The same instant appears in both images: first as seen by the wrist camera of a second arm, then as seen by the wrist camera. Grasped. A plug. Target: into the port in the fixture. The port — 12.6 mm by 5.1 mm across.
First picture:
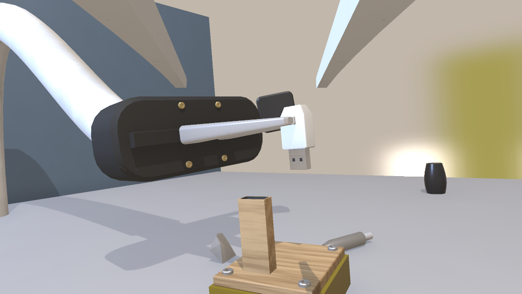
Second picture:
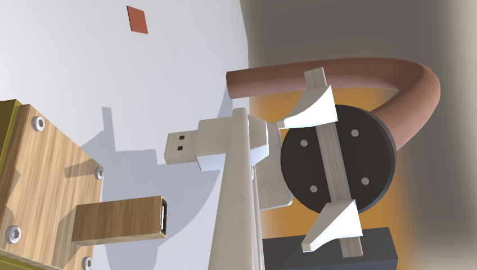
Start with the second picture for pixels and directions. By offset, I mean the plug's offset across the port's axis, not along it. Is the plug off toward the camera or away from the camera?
toward the camera

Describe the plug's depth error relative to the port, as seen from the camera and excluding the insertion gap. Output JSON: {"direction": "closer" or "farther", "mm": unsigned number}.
{"direction": "closer", "mm": 20.8}

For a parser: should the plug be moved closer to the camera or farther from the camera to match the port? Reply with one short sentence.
It should be moved farther from the camera.

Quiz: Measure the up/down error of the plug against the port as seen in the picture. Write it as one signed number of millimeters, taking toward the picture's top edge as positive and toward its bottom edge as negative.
+25.7 mm

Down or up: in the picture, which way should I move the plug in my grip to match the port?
down

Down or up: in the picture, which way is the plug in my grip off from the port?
up
